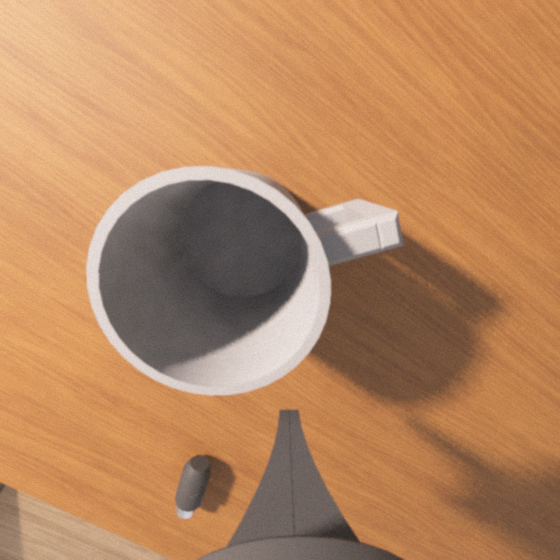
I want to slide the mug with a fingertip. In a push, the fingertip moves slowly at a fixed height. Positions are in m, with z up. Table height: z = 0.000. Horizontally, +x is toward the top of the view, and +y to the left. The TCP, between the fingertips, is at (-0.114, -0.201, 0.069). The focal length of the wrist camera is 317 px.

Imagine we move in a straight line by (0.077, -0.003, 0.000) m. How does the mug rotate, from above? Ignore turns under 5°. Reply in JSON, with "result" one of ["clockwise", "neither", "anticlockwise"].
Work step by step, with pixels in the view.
The push goes from (288, 412) to (300, 238).
In the view, it goes mostly up.
The center of mass is at (245, 251). Projected to the push's height, it's at (236, 270).
The push's line passes right of the center of mass.
Pushing up, right of the center of mass, turns it counterclockwise.
Answer: {"result": "anticlockwise"}

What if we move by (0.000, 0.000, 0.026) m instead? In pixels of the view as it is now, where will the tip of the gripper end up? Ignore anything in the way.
(290, 464)

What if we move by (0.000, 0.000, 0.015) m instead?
(289, 439)

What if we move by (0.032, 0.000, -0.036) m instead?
(287, 311)

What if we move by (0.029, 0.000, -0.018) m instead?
(288, 334)

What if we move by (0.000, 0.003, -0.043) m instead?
(281, 358)
